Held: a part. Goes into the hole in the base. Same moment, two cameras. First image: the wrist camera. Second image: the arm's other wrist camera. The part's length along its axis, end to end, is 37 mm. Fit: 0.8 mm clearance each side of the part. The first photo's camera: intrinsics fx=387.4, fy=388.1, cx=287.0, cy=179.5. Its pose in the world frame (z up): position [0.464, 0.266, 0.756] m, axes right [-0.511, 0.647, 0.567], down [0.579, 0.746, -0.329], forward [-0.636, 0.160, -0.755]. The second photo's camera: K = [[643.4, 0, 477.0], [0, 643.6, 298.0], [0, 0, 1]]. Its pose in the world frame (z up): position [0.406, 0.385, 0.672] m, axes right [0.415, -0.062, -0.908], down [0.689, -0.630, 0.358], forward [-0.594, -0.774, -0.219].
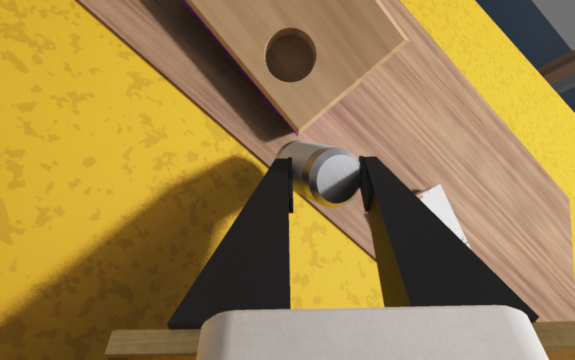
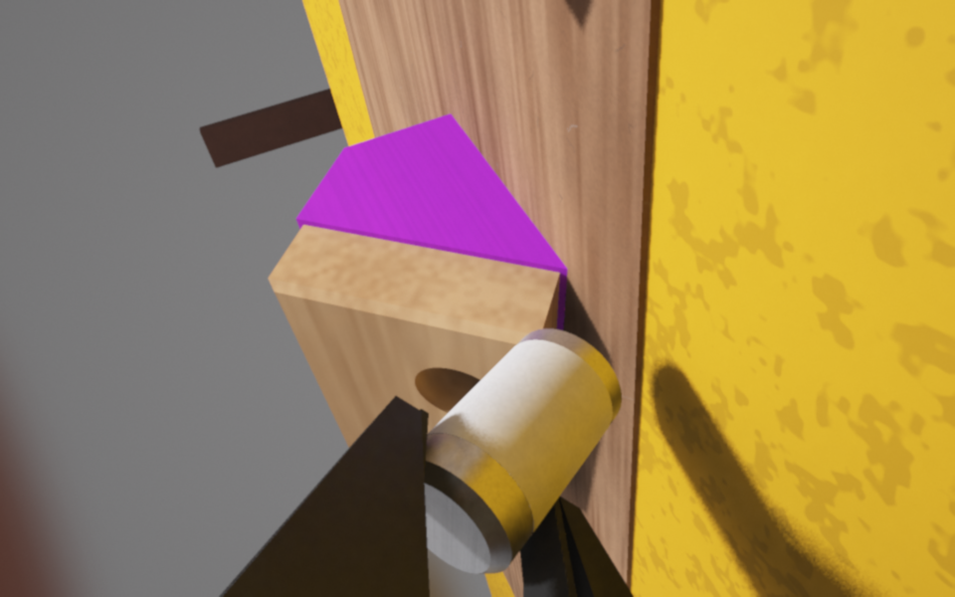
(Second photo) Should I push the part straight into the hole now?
Not yet. Swing the part's back end 20.0° right and 10.0° away from the camera, pivoting on its leading end. Move the part 20.2 mm left and 40.0 mm away from the camera. Then push it straight in.
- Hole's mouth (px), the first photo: [290, 55]
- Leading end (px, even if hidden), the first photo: [295, 164]
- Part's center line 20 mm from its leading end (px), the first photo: [316, 171]
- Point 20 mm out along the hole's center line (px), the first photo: [290, 49]
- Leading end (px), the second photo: [572, 372]
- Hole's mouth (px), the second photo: [458, 395]
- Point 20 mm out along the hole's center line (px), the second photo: [429, 472]
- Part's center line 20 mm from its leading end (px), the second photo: [509, 446]
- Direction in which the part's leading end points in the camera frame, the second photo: [0.58, -0.50, 0.65]
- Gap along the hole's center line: 9.6 mm
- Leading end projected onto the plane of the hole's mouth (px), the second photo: [583, 329]
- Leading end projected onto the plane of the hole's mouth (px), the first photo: [294, 160]

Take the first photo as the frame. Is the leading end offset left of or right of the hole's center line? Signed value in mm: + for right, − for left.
2.1

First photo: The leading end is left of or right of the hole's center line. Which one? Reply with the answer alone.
Right

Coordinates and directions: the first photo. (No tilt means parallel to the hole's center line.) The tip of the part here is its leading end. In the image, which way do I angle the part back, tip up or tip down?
Tip up

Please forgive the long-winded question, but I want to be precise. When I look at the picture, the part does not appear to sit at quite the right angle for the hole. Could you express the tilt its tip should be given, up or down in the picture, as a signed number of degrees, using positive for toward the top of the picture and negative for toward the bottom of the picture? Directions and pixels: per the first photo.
+1.5°
